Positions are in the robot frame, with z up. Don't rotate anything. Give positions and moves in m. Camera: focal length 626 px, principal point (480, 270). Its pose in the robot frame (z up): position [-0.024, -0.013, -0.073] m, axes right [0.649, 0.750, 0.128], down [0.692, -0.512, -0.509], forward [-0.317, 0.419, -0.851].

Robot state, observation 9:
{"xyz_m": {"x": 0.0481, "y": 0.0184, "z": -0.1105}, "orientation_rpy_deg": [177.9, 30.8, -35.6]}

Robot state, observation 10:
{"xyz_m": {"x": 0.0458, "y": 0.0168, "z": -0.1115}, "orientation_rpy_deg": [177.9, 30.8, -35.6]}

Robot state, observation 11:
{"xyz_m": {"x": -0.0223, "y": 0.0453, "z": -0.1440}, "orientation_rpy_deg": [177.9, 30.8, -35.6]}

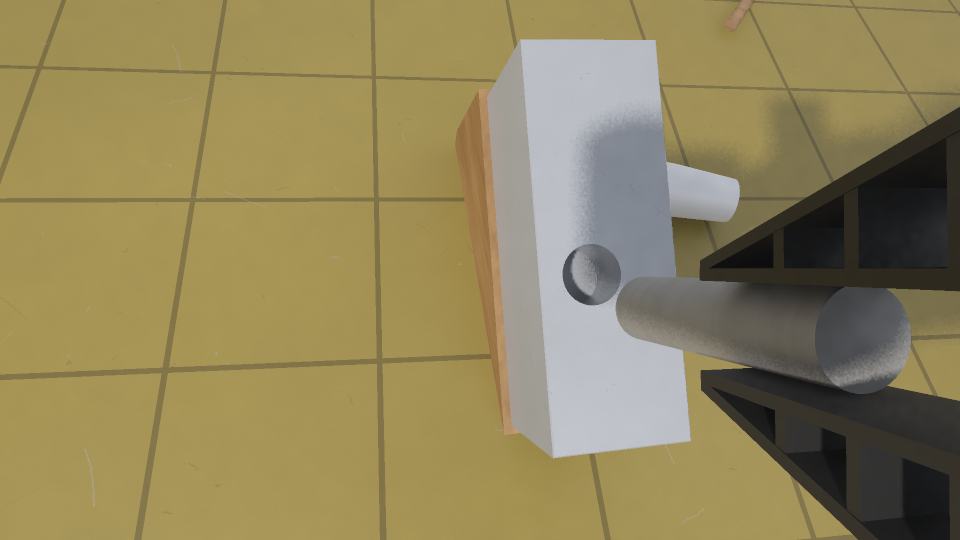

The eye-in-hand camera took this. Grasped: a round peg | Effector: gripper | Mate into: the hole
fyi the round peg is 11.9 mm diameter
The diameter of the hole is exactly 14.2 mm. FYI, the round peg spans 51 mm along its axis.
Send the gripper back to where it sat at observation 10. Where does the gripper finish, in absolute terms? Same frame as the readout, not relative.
{"x": 0.0458, "y": 0.0168, "z": -0.1115}

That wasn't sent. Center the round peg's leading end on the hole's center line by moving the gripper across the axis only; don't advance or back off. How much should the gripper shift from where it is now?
{"x": -0.0056, "y": 0.0040, "z": 0.0035}

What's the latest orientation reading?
[177.9, 30.8, -35.6]

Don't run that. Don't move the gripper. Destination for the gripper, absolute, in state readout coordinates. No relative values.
{"x": -0.0223, "y": 0.0453, "z": -0.1440}
